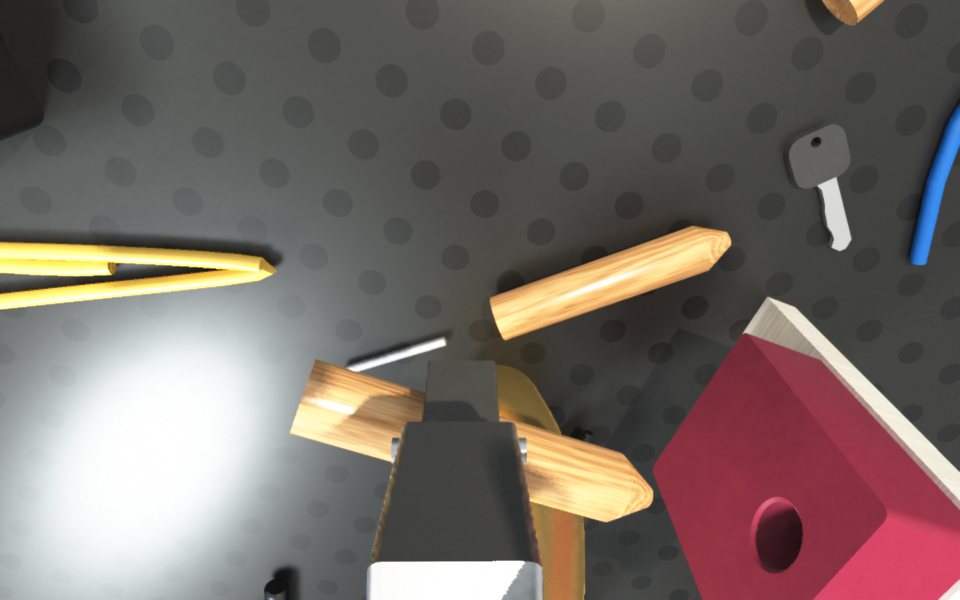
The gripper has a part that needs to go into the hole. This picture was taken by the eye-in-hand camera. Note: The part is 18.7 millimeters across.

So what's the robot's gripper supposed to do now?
It's lined up and straight, so slide it straight in.
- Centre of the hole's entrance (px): [775, 534]
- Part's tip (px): [647, 497]
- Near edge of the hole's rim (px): [799, 541]
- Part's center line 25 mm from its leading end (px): [565, 472]
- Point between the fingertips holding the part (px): [461, 428]
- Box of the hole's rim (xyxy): [752, 500, 800, 569]
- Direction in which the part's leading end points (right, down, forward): [0.93, 0.32, 0.20]
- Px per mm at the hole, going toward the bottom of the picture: 3.6
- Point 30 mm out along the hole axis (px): [684, 507]
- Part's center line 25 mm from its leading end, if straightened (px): [565, 472]
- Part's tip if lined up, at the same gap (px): [647, 496]
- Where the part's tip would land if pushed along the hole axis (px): [775, 534]
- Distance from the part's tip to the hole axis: 0 mm
